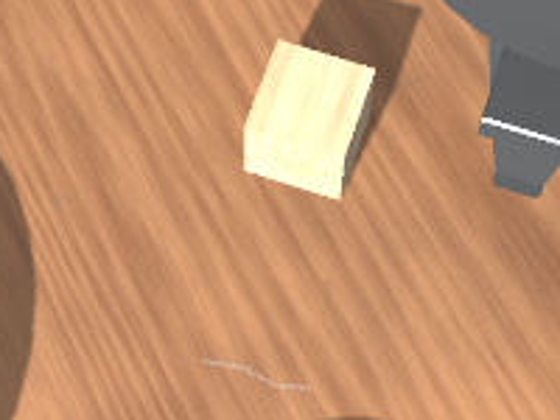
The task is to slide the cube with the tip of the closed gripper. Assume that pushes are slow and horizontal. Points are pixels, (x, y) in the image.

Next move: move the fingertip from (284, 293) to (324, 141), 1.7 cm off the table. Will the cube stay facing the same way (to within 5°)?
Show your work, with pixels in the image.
In the image, it goes mostly up.
The center of mass is at (309, 120). Projected to the push's height, it's at (309, 110).
The push's line passes right of the center of mass.
Pushing up, right of the center of mass, turns it counterclockwise.
Answer: No.
